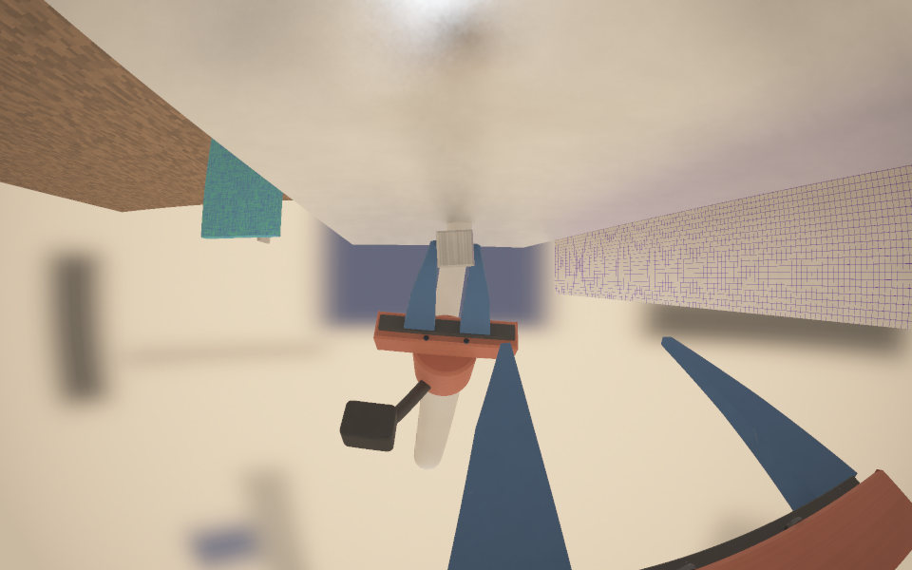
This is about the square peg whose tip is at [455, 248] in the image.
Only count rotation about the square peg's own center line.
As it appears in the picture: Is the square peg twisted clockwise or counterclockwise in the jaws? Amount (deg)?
8 degrees counterclockwise
